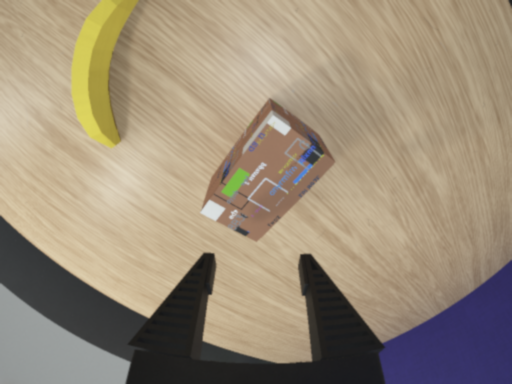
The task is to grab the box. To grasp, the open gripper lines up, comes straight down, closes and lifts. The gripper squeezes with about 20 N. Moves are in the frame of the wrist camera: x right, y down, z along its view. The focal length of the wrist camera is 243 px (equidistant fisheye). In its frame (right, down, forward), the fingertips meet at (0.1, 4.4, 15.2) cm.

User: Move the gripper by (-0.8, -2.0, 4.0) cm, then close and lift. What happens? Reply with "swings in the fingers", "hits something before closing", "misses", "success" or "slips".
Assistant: slips

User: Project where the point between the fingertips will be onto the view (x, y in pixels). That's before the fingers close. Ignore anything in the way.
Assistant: (246, 221)

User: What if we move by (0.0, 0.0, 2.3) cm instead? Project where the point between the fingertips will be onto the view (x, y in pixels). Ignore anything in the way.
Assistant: (257, 251)

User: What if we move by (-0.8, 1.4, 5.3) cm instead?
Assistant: (247, 258)

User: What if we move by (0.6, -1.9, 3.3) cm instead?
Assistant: (265, 224)

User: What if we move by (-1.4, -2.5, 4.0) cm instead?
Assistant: (239, 216)
